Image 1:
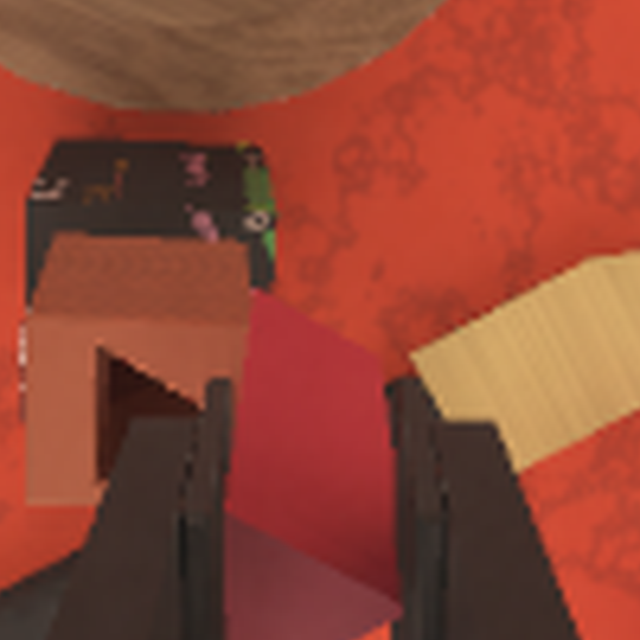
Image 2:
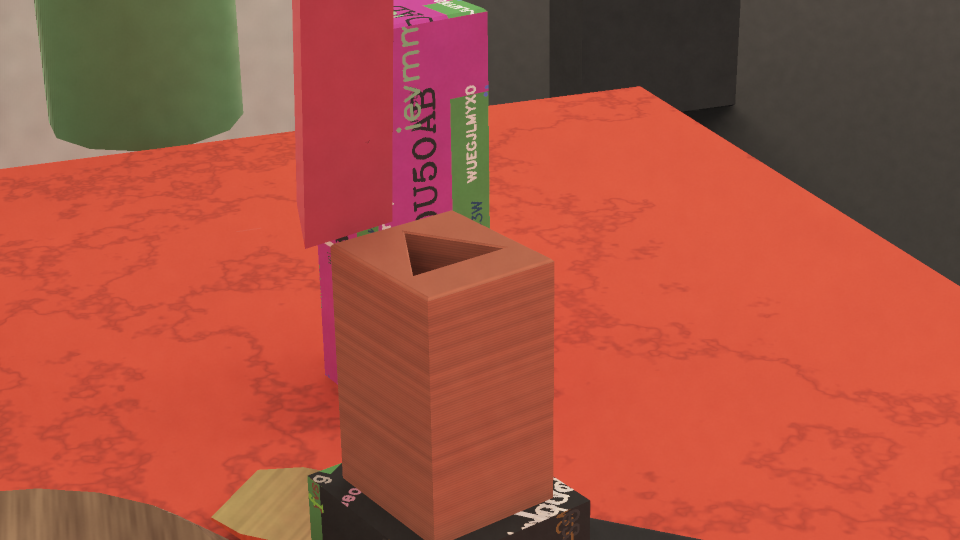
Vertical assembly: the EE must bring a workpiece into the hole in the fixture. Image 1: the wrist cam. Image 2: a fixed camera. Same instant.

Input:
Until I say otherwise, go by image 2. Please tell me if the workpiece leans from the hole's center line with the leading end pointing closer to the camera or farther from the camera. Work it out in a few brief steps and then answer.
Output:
If it were straight, the workpiece would be seen about 68° from end-on
It's seen about 65° from end-on
Its rear end leans 68 - 65 = 3° closer to the camera, so its leading end points farther from the camera
Answer: farther

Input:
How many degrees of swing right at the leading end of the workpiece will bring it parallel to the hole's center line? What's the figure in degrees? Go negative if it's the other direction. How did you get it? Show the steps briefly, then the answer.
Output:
Leading end at [331, 224]
30 mm back along its center line: [328, 11]
If it were straight, that would be at [319, 7]
The difference has a component of 9.0 px right
At about 7.86 px/mm, that's 9.0 / 7.86 = 1.1 mm
Its rear end leans asin(1.1 / 30) = 2° that way, so its leading end points left
Answer: 2

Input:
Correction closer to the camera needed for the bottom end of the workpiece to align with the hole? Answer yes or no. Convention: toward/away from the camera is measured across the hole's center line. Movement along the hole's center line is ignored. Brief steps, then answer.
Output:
Image 2: leading end at [331, 224], hole at [440, 250]
Image 1: leading end at [296, 356], hole at [138, 416]
Let g be the gap along the axis, d the offset away from image 2's camera, and s the offset to the right in image 2
s ≈ -14.4 mm
In image 2 it looks 3.9 mm out along the axis: 0.92 g + 0.39 d + 0.01 s = 3.9
In image 1 it looks 15.0 mm across the axis (right is positive): 0.87 d - 0.49 s = 15.0
Solving: g = 0.5 mm, d = 9.1 mm
Answer: yes
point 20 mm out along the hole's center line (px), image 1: [131, 490]
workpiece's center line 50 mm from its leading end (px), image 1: [289, 562]
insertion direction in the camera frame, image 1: [-0.07, -0.31, 0.95]
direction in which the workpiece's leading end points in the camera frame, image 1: [0.00, -0.31, 0.95]
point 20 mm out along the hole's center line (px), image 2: [437, 104]
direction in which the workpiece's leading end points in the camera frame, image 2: [-0.03, 0.89, 0.45]
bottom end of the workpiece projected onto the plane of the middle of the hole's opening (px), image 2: [331, 228]
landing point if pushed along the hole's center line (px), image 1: [296, 354]

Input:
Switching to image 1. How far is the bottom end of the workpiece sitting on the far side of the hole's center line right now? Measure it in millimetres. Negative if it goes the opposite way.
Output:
-5.9

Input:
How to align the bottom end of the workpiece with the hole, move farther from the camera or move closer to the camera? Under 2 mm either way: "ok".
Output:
farther
